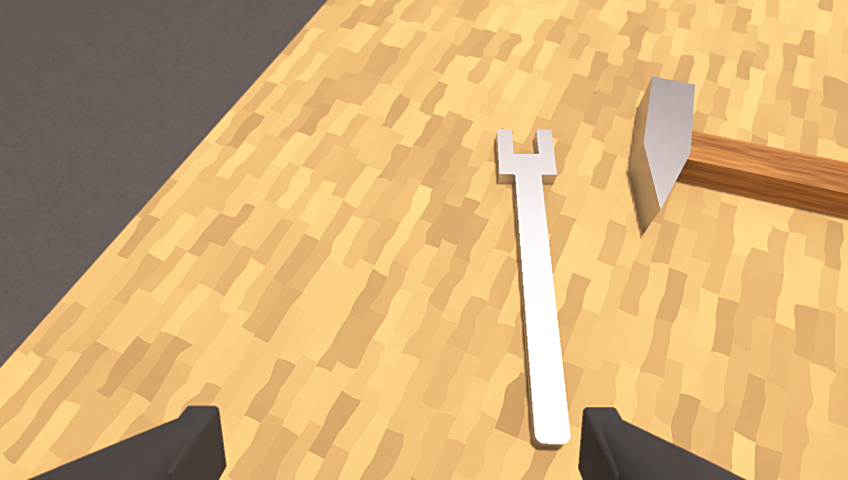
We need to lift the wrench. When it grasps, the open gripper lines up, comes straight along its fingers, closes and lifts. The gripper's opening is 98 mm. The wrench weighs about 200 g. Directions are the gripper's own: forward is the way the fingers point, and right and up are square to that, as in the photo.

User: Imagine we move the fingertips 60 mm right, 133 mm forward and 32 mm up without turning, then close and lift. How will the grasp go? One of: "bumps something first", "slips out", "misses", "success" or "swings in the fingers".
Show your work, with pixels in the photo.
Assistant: Open fingertips: (437, 218) and (629, 217)
Their height above the table: 19 mm
Way in: clear.
Between the pads: nothing. They close 6 mm short of it.
Answer: misses

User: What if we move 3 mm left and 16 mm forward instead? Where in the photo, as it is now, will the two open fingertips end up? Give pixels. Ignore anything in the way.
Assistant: (235, 404) and (555, 405)

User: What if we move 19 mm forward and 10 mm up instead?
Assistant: (245, 369) and (564, 370)

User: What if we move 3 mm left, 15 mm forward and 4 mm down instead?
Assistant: (234, 417) and (553, 419)

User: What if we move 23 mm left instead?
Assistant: (140, 436) and (493, 438)

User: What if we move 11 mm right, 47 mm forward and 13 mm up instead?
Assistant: (302, 321) and (575, 321)
